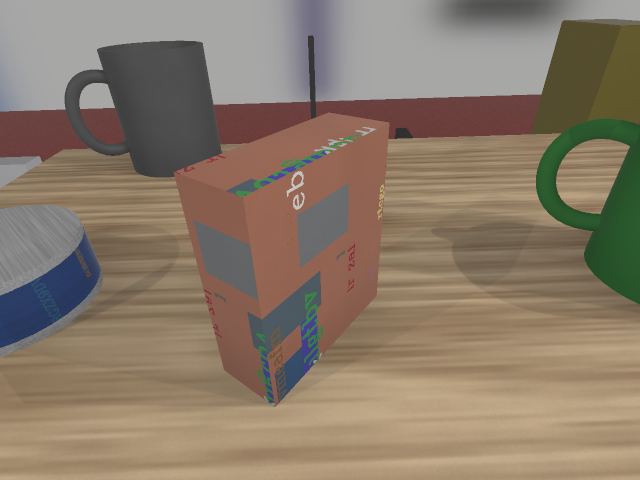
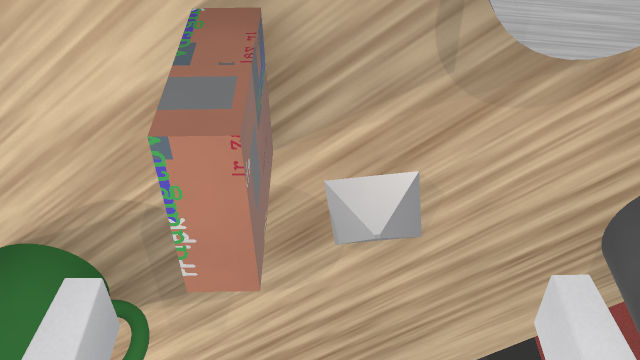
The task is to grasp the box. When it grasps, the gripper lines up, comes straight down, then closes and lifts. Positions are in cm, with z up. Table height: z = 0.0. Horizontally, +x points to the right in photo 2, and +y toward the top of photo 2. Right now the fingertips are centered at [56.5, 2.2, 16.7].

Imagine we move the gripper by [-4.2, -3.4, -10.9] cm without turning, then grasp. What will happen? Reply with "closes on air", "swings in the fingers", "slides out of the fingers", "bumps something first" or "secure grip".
secure grip

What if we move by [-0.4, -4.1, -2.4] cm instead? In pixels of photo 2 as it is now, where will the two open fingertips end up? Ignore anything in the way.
[152, 324] and [467, 322]

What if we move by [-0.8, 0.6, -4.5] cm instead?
[119, 141] and [467, 138]
